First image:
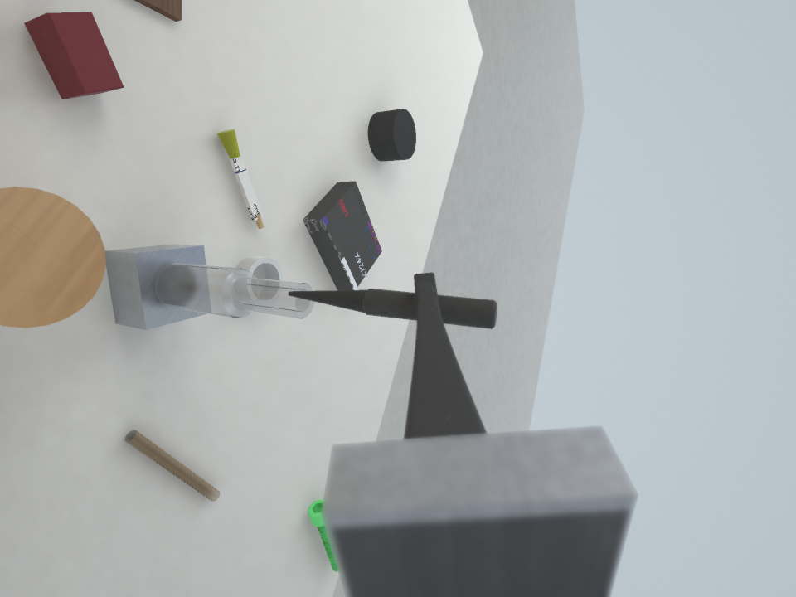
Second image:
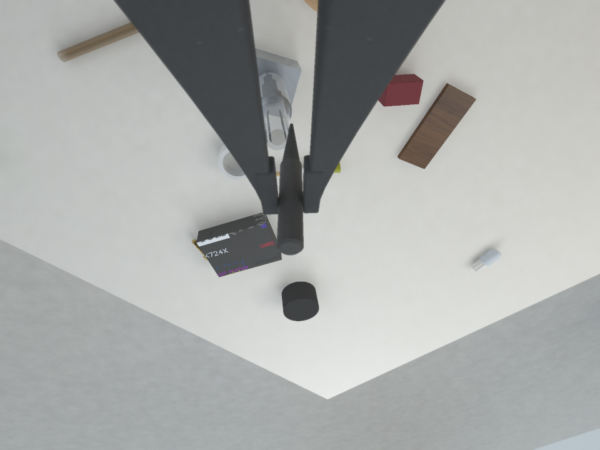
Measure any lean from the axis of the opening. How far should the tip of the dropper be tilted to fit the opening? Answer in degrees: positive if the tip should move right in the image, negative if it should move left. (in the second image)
-7.7°
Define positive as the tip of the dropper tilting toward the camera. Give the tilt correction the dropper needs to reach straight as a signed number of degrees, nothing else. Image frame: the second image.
-9.4
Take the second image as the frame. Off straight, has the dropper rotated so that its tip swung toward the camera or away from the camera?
Toward the camera
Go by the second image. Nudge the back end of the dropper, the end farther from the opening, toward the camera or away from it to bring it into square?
Toward the camera
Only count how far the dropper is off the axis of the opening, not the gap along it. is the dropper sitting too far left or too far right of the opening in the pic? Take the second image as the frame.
too far right
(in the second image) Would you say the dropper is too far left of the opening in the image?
No
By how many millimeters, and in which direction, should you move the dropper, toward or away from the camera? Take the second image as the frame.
5.9 mm away from the camera
